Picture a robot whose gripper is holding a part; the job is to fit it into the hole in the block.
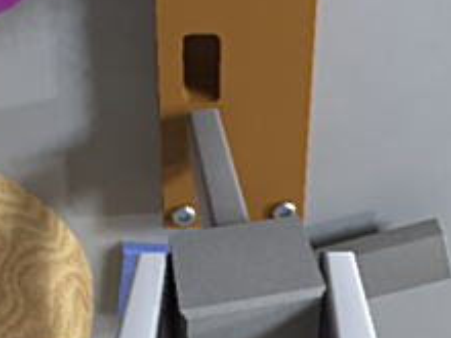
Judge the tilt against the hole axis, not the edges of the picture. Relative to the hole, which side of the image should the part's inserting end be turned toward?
Right

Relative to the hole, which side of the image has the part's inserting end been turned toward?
Left

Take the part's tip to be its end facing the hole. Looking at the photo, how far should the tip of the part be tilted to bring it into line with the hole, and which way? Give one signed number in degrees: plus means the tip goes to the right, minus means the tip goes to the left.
8°

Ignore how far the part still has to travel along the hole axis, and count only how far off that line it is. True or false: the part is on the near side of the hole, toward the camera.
False

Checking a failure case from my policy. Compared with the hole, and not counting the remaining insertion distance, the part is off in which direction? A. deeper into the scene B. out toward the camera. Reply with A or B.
A
